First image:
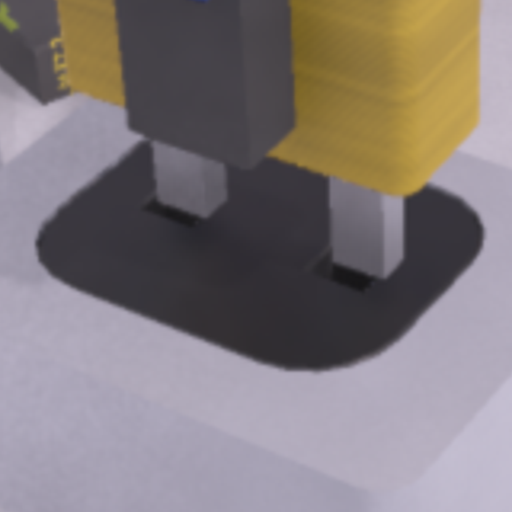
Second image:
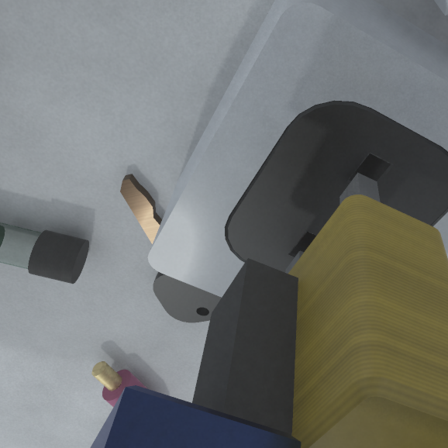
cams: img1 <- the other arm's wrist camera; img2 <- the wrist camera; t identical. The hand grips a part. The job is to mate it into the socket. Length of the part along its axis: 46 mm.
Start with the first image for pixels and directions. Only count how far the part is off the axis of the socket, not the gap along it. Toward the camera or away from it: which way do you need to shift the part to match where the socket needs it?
Away

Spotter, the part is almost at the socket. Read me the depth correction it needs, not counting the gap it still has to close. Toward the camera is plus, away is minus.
-2.0 mm

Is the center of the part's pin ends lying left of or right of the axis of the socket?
right

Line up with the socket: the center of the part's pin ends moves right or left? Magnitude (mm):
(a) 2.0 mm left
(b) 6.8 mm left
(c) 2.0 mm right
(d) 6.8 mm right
a

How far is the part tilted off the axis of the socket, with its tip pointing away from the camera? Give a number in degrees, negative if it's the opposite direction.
0.7

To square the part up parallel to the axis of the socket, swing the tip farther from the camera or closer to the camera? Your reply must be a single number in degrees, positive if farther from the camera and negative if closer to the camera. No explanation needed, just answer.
-0.7

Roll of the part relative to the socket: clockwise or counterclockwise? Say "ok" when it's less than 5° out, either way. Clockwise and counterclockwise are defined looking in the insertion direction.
ok

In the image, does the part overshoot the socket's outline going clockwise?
No.
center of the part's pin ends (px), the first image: [279, 233]
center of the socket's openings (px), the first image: [260, 235]
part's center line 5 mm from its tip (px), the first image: [276, 195]
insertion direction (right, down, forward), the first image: [0.00, 0.76, 0.65]
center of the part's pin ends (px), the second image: [327, 227]
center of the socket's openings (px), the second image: [337, 212]
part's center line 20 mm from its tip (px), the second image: [328, 310]
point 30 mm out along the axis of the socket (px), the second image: [344, 347]
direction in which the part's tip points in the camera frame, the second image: [0.07, -0.56, 0.82]
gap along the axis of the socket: 1.7 mm
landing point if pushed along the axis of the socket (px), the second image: [327, 221]
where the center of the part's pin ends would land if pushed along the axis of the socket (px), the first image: [279, 245]
